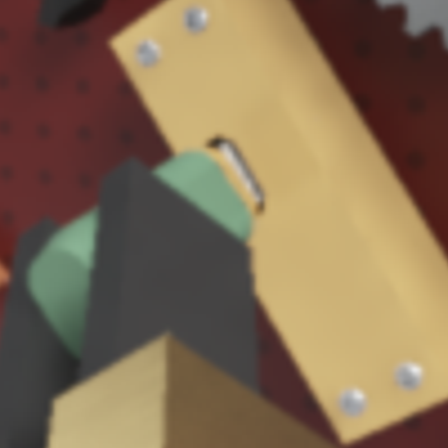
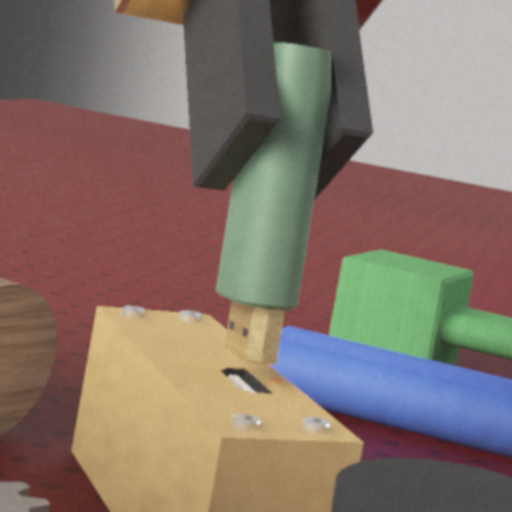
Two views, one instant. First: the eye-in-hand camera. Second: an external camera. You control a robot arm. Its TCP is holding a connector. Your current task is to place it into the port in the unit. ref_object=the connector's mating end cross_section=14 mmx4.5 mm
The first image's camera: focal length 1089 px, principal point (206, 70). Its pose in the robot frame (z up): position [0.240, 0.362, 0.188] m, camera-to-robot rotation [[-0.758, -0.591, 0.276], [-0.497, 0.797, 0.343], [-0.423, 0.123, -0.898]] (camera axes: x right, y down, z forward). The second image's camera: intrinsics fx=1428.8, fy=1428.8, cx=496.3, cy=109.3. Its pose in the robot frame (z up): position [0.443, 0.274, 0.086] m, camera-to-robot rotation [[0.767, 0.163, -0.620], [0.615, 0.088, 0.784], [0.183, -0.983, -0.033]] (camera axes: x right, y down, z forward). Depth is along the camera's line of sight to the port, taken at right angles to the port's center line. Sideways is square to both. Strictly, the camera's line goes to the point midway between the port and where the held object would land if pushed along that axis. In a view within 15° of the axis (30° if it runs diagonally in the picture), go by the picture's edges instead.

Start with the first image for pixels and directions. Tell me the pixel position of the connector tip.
(230, 184)

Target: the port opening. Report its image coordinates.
(238, 175)

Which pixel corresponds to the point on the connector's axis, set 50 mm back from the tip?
(79, 304)

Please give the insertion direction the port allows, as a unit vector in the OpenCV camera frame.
[0.42, -0.12, 0.90]

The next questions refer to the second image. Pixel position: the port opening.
(244, 380)

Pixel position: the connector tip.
(247, 356)

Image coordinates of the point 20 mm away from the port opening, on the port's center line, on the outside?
(266, 259)

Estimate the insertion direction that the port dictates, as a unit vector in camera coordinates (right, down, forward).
[-0.18, 0.98, 0.03]

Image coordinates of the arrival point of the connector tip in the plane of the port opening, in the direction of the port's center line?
(243, 378)

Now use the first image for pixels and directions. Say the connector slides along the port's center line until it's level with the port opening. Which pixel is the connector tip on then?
(240, 179)

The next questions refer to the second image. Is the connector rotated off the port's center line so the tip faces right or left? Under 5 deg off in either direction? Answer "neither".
neither

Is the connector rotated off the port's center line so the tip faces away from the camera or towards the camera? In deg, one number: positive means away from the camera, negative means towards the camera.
-4

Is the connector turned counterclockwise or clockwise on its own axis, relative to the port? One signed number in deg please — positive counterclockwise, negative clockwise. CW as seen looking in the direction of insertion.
2
